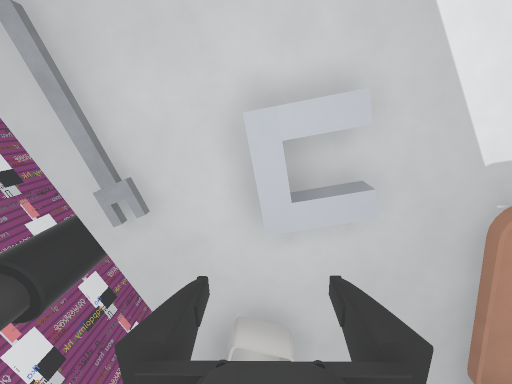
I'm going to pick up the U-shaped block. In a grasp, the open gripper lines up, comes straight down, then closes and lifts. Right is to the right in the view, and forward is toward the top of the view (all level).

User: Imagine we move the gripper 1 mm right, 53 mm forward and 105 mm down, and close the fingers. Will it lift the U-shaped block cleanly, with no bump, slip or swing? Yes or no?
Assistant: Yes

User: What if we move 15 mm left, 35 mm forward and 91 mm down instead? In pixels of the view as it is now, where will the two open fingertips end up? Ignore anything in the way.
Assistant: (211, 191) and (291, 189)

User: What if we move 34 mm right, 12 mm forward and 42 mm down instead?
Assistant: (263, 237) and (361, 236)

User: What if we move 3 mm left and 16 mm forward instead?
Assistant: (202, 263) and (325, 262)

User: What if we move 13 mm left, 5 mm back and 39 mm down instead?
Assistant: (203, 259) and (298, 258)

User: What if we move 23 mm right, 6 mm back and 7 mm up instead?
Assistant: (245, 303) and (370, 302)

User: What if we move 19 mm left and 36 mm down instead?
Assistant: (195, 255) and (292, 254)

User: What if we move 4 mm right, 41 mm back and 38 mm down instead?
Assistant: (226, 298) and (317, 298)

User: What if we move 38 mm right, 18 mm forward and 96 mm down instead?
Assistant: (268, 206) and (346, 205)
